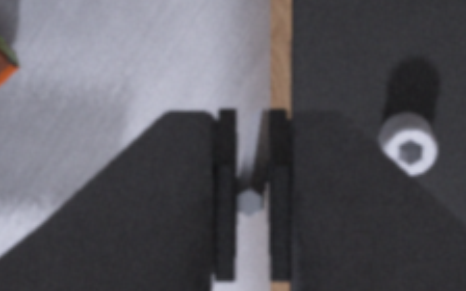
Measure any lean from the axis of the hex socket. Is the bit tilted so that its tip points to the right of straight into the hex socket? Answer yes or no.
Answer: yes
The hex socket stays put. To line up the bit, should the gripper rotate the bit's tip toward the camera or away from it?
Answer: Rotate the tip 8° toward the camera.
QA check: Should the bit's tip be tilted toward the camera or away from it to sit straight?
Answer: The tip should be tilted 8° toward the camera.
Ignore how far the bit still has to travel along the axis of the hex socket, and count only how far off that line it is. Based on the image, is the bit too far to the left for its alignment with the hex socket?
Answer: Yes
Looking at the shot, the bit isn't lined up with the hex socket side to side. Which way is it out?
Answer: Left
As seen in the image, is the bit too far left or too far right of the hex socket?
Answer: Too far left
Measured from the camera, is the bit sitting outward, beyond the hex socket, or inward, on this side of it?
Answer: Inward
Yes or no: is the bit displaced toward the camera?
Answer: Yes
